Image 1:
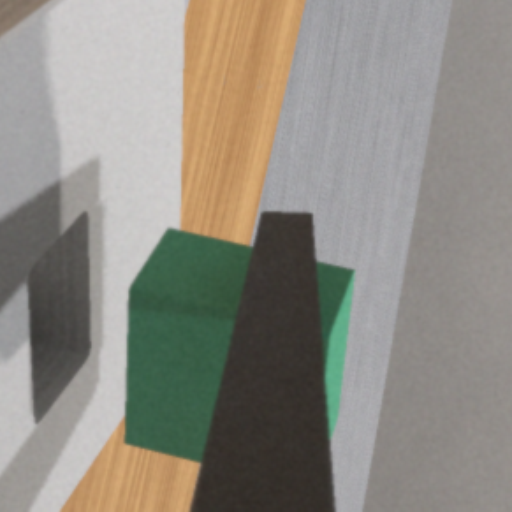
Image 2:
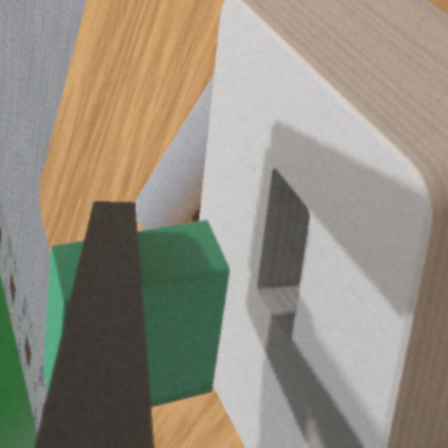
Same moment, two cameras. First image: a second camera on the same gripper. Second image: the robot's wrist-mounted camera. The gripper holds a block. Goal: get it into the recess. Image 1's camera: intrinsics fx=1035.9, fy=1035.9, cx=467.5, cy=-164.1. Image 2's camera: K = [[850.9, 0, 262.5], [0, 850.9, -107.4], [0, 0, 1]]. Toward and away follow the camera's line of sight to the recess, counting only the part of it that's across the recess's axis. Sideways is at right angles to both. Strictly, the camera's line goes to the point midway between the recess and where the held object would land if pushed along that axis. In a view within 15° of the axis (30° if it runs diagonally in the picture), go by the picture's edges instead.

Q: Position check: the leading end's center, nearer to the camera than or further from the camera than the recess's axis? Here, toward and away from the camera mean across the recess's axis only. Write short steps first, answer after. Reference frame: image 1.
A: Image 1: leading end at (147, 334), recess at (61, 316)
Image 2: leading end at (209, 305), recess at (281, 253)
Let g be the gap along the axis, d the offset away from image 1's camera, and s the offset downward in image 1
s ≈ -1.0 mm
In image 1 it looks 9.9 mm out along the axis: 0.91 g + 0.42 d = 9.9
In image 2 it looks 4.1 mm across the axis (down is positive): -0.99 d + 0.13 s = 4.1
Solving: g = 12.9 mm, d = -4.3 mm
=> nearer
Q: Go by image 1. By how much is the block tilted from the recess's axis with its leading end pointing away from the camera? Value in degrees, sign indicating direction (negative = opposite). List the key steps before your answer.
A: Leading end at (147, 334)
20 mm back along its center line: (310, 374)
If it were straight, that would be at (304, 387)
The difference has a component of 2.7 px further from the camera
At about 1.91 px/mm, that's 2.7 / 1.91 = 1.4 mm
Its back end leans asin(1.4 / 20) = 4° that way, so its leading end points nearer to the camera
=> -4
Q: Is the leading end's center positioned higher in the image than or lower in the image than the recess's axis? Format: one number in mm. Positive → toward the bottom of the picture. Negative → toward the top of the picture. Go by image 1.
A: -1.0
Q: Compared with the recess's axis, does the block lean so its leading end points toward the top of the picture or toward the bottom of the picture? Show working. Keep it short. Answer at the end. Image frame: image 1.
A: Leading end at (147, 334)
20 mm back along its center line: (310, 374)
If it were straight, that would be at (304, 387)
The difference has a component of 14.3 px toward the top of the picture
At about 9.94 px/mm, that's 14.3 / 9.94 = 1.4 mm
Its back end leans asin(1.4 / 20) = 4° that way, so its leading end points toward the bottom of the picture
=> down
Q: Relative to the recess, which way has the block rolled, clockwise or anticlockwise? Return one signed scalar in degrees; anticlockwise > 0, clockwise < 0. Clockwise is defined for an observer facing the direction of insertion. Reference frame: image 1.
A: -2
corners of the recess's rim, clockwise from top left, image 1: (88, 206), (91, 354), (34, 429), (26, 272)
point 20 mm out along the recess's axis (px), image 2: (161, 288)
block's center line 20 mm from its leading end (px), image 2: (73, 334)
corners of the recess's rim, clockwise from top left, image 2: (272, 164), (310, 211), (290, 344), (256, 290)
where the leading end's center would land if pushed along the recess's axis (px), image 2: (284, 282)
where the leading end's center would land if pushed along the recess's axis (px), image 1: (51, 303)
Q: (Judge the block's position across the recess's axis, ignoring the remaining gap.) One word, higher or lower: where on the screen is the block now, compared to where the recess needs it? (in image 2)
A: lower
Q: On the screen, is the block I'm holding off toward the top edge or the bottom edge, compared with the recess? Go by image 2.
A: bottom
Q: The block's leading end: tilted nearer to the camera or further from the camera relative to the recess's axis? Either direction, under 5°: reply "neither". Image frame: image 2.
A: neither
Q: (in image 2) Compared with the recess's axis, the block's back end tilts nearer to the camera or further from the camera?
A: further
